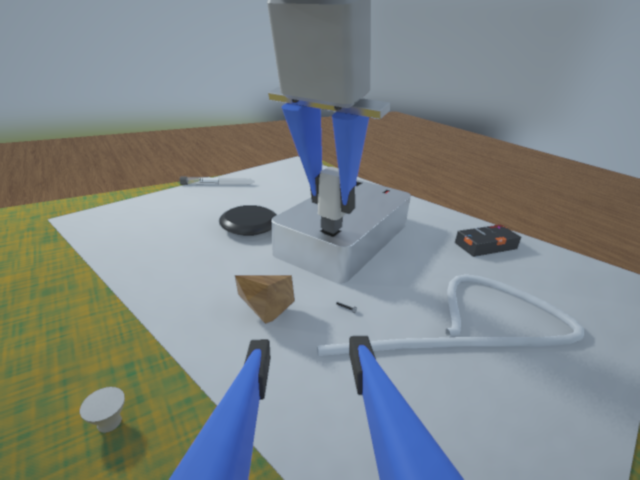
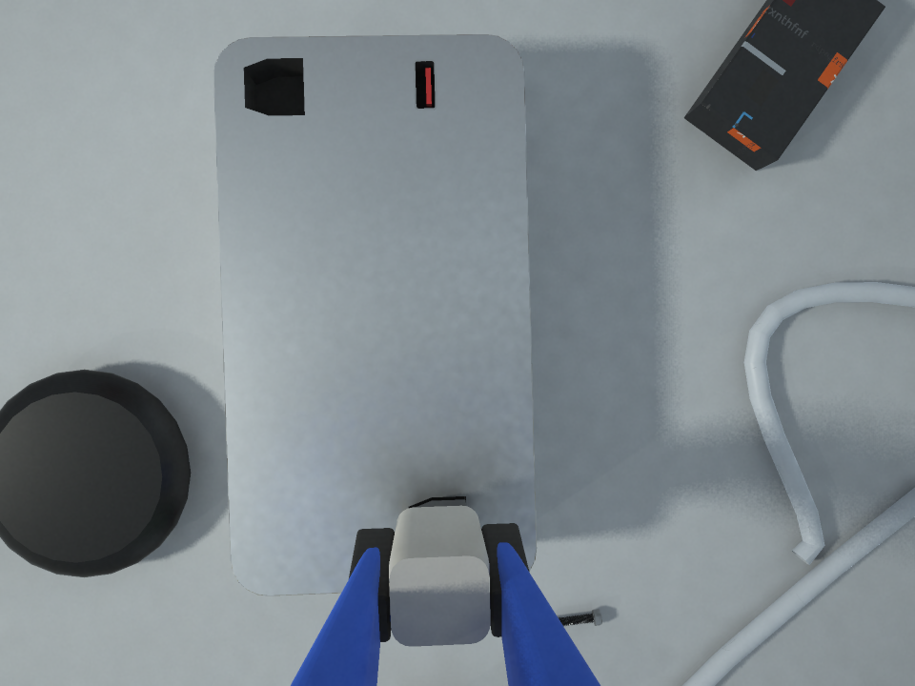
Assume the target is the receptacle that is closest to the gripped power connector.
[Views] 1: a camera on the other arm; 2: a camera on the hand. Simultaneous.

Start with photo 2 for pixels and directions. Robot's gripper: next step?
It's lined up and straight, so push it straight in.
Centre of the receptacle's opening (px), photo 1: (330, 231)
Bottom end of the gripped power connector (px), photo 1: (330, 228)
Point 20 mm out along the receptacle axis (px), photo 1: (331, 210)
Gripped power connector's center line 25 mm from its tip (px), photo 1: (332, 201)
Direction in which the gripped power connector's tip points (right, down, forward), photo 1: [-0.05, 0.87, 0.49]
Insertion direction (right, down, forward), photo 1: [-0.05, 0.87, 0.49]
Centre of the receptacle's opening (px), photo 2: (437, 525)
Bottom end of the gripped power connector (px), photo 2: (438, 527)
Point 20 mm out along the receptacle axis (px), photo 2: (438, 548)
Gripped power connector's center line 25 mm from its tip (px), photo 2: (438, 557)
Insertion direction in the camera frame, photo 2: [-0.04, -0.02, 1.00]
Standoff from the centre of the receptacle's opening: 3.2 mm
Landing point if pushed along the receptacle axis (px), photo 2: (437, 523)
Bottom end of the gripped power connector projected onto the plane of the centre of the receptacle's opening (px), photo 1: (330, 231)
